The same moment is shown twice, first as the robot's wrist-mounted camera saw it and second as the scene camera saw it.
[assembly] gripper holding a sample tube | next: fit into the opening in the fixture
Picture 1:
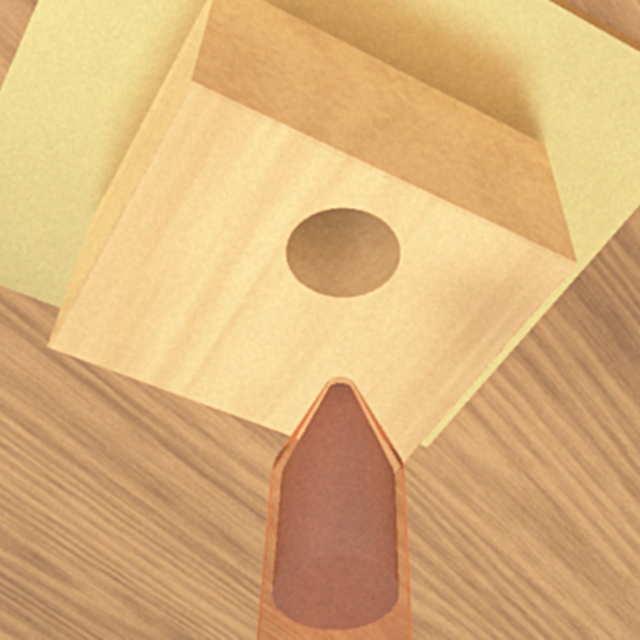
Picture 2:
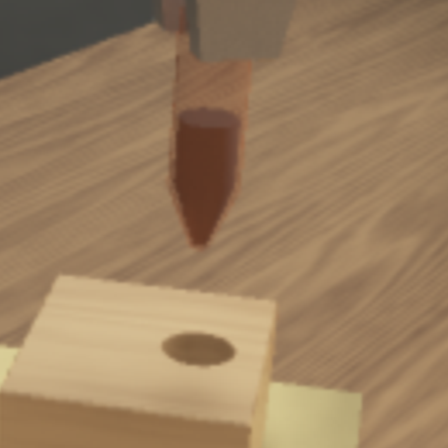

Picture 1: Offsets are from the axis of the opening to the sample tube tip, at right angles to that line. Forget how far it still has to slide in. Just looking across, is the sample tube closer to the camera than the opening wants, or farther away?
farther away
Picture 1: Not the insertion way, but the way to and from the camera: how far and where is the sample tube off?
2.0 mm too far from the camera
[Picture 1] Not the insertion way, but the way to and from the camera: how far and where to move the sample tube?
2.0 mm closer to the camera
